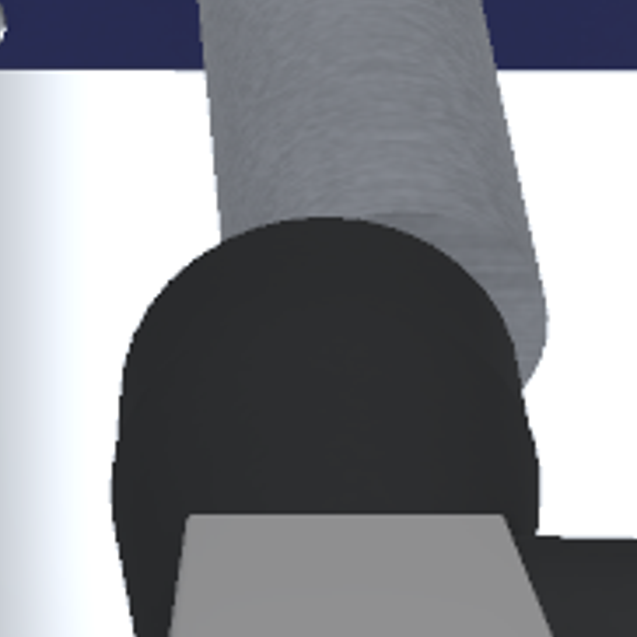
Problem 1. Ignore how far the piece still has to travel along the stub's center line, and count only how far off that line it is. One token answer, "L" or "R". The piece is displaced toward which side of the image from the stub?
L
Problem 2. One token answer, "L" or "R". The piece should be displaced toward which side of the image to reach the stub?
R
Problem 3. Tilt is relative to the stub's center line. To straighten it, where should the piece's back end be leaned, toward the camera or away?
It should be leaned away from the camera.
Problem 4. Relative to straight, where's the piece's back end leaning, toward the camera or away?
It's leaning toward the camera.
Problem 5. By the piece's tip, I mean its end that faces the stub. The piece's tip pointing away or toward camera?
away
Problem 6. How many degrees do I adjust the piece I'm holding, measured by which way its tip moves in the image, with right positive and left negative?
-1.5°
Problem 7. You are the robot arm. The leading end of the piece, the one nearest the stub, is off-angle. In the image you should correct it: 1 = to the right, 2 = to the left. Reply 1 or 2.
2
